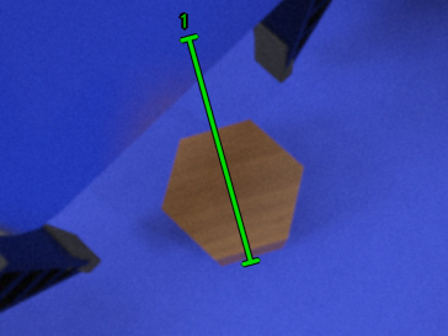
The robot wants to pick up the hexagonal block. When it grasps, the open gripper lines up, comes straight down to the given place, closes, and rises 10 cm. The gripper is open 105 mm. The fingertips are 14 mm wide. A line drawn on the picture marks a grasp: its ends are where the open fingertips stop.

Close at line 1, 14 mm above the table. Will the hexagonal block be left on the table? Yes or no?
No
